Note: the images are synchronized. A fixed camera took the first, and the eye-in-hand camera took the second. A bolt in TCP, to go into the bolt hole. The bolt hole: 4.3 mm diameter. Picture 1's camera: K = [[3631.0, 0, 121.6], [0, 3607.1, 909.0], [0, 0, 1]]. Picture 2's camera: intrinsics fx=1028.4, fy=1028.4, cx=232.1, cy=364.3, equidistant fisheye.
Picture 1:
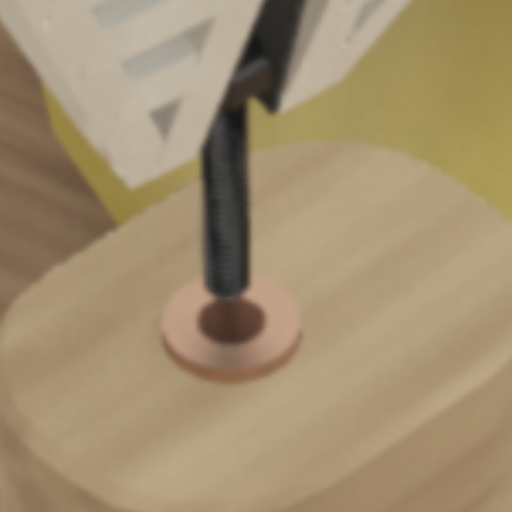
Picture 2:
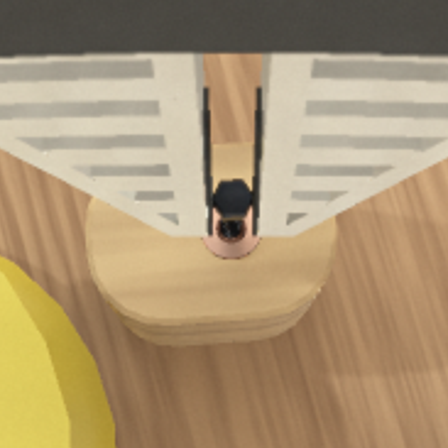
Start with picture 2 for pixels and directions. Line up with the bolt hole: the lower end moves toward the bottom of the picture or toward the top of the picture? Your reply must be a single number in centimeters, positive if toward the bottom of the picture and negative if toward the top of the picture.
-0.06
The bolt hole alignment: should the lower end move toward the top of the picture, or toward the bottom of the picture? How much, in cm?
0.06 cm up
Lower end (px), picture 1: (226, 284)
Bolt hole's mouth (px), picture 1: (231, 320)
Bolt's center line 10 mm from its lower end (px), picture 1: (224, 158)
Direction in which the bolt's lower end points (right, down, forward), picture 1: [0.03, 0.60, 0.80]
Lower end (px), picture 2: (230, 228)
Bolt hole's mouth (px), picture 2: (231, 228)
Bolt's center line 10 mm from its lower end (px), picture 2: (231, 212)
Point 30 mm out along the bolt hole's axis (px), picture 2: (235, 171)
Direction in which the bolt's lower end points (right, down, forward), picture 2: [-0.02, 0.08, 1.00]
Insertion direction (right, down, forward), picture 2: [-0.02, 0.08, 1.00]
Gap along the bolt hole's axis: 0.25 cm
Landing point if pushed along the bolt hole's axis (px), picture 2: (230, 232)
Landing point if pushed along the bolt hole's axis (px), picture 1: (227, 314)
